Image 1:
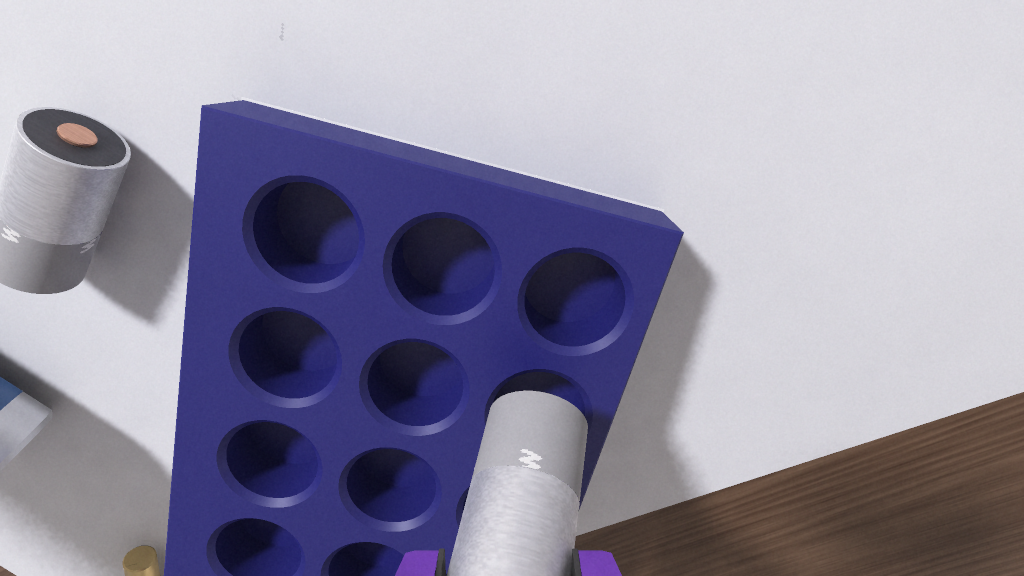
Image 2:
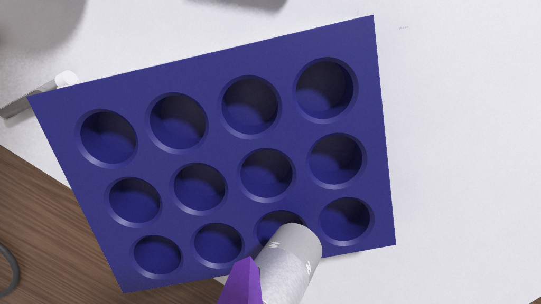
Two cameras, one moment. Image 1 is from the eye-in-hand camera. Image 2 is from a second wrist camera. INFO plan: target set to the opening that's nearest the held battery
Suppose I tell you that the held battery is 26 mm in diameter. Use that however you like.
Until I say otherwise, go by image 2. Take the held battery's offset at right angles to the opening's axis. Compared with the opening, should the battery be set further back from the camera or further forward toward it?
Further back
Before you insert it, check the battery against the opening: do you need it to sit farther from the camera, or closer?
Farther
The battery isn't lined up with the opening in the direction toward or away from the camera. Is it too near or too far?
Too near
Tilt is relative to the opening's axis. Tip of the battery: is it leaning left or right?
Right.
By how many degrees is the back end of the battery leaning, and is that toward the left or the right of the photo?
25°, toward the left.
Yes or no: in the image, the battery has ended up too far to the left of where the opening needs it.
No
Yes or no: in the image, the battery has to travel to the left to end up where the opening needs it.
Yes
